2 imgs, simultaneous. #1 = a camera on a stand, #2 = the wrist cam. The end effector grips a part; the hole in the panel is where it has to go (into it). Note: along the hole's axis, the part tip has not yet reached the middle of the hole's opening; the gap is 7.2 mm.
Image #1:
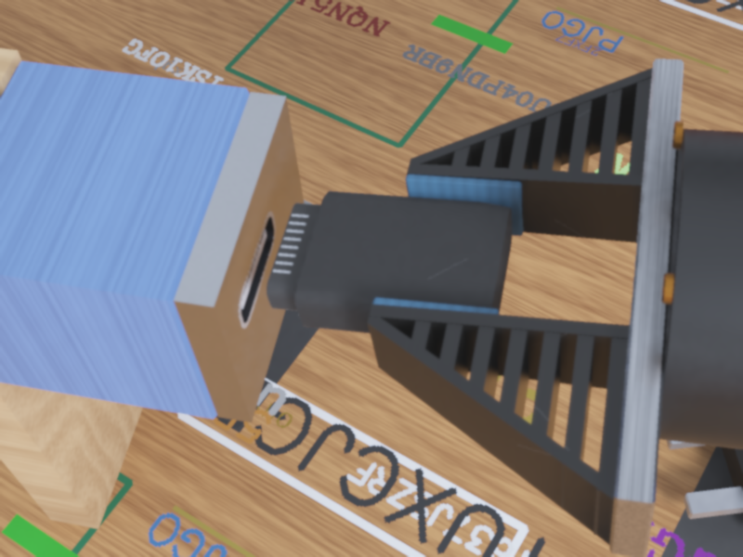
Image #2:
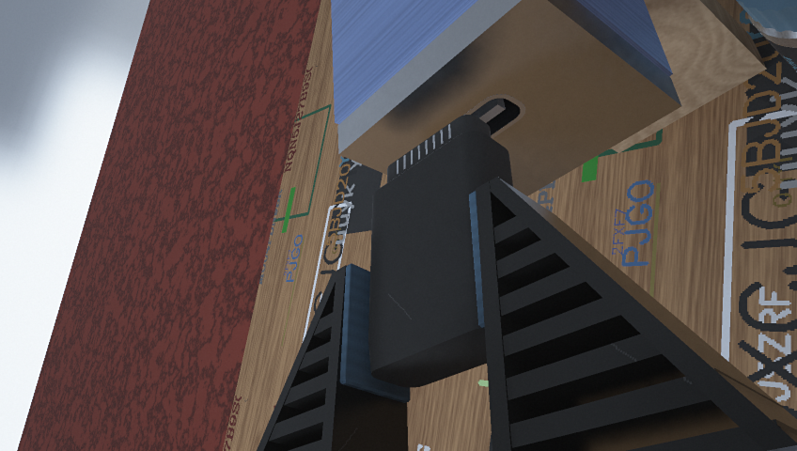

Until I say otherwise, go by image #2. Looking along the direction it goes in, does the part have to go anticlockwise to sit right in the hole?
Yes
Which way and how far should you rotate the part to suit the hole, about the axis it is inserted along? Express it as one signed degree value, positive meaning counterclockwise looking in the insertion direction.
+3°
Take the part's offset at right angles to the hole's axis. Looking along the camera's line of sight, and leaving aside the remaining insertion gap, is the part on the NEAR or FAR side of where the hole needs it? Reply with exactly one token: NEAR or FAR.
NEAR
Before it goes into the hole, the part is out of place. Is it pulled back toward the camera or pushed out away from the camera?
Pulled back
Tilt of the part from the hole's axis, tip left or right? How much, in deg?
4 degrees right
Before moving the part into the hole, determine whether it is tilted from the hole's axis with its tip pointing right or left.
Right
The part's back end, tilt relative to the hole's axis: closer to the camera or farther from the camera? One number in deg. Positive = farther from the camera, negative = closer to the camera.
-4
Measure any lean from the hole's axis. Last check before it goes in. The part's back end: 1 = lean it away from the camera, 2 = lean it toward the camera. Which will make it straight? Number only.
1
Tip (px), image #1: (284, 254)
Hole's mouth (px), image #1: (257, 269)
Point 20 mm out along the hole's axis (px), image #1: (350, 282)
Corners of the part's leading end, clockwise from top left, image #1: (295, 197), (302, 222), (272, 313), (264, 290)
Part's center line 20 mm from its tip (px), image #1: (380, 263)
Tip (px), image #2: (436, 150)
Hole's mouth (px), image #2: (468, 134)
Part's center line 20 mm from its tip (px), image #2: (440, 234)
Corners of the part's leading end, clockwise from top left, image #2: (382, 169), (468, 109), (495, 129), (409, 184)
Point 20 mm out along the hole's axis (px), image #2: (481, 215)
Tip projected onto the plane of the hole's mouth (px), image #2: (432, 121)
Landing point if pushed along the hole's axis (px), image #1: (249, 249)
